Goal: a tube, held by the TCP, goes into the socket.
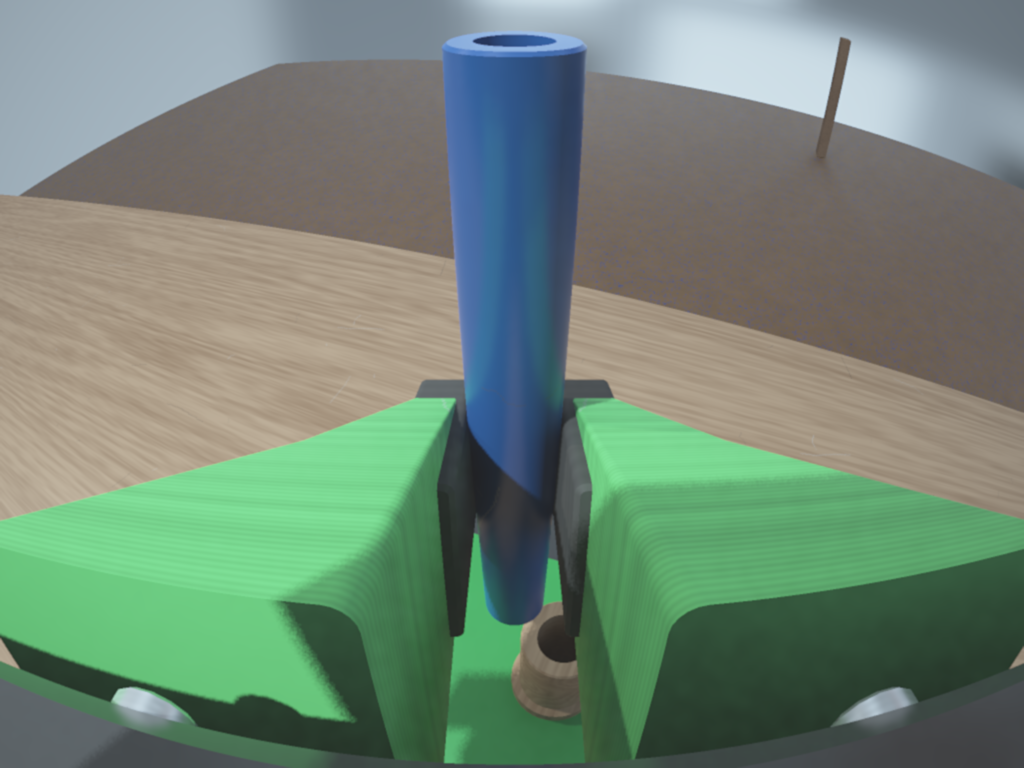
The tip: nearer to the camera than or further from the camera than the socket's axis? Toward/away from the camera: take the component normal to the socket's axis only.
further
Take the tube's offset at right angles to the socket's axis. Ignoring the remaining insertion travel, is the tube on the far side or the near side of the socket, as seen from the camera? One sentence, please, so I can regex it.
It is on the far side.
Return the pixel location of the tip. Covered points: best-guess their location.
(514, 599)
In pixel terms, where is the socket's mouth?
(563, 638)
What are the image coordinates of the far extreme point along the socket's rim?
(565, 614)
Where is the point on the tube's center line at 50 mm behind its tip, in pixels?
(514, 415)
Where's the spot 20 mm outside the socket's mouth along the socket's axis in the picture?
(572, 599)
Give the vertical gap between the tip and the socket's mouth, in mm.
15 mm
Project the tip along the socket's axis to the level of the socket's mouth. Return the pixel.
(514, 629)
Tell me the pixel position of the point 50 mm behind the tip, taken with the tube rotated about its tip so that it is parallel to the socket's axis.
(514, 415)
